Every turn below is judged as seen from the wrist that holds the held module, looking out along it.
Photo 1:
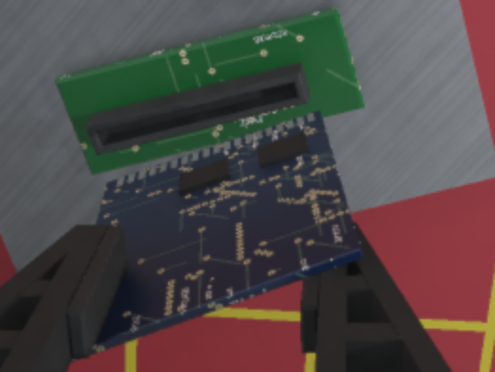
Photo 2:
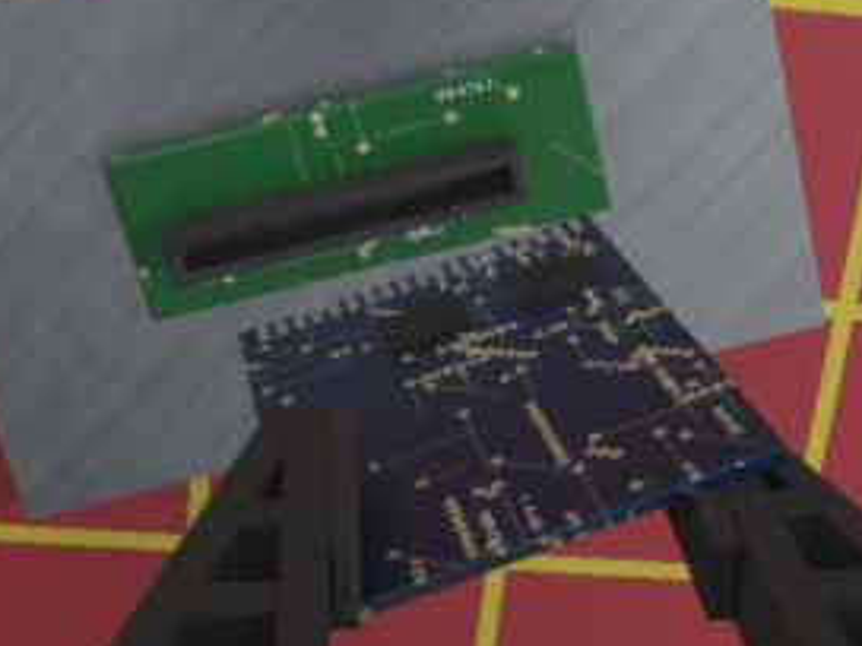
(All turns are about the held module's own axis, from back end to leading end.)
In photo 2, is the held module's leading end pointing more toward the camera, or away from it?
away

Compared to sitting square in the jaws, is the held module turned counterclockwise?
yes

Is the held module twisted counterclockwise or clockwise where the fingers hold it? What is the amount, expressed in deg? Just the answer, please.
counterclockwise, 17°
